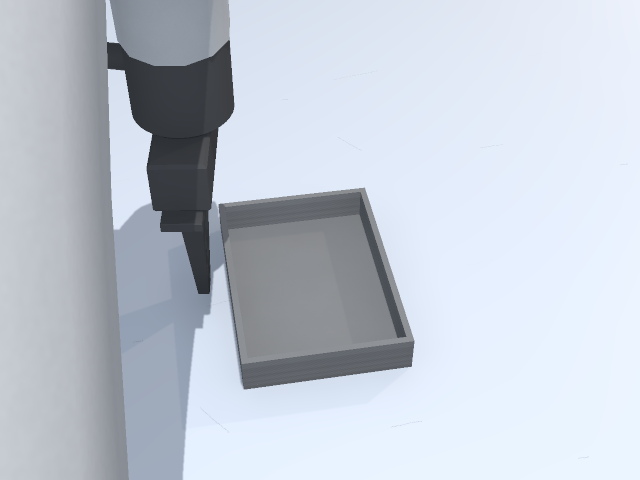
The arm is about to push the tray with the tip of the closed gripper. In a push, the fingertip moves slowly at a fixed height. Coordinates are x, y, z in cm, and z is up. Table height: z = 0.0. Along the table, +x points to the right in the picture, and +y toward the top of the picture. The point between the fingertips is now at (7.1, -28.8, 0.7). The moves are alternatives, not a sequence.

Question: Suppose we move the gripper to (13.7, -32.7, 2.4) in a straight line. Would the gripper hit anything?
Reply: Yes

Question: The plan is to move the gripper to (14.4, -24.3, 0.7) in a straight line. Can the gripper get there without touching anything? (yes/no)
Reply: no

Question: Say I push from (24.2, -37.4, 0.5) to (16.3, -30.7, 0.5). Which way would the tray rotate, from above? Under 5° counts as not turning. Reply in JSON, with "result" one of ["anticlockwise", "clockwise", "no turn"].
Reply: {"result": "clockwise"}

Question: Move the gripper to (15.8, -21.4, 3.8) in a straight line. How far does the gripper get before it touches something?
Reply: About 1.3 cm

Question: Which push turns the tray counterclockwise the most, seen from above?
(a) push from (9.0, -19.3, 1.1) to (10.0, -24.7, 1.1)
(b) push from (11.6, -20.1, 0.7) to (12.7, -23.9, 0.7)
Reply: (a)

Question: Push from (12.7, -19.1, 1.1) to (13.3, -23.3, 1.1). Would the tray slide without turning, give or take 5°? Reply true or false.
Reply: true
